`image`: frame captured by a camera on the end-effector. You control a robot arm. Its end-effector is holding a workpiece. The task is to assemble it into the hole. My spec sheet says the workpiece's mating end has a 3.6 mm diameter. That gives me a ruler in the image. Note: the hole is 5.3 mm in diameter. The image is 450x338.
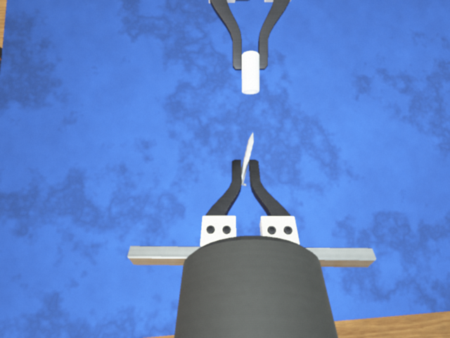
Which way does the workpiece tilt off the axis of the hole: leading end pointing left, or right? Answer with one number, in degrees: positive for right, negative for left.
14

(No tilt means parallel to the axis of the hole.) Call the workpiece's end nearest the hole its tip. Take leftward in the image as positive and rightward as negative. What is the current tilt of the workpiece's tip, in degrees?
-14°

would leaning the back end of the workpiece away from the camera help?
yes

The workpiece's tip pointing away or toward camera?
away

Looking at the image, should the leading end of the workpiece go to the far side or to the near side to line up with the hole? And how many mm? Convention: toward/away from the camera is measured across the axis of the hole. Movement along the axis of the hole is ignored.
Hard to tell from this view: somewhere between 2.0 mm to the near side and 8.0 mm to the far side. I'd look again from closer, or from another side.

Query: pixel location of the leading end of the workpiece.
(252,132)

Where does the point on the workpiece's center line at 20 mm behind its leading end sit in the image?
(245,162)

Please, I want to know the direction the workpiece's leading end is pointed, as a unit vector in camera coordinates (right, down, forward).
[0.24, -0.96, 0.12]

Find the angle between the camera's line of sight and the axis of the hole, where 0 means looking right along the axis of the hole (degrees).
74 deg

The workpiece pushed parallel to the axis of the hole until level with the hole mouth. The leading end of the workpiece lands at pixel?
(252,91)

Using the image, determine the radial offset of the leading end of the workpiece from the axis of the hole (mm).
1.2 mm
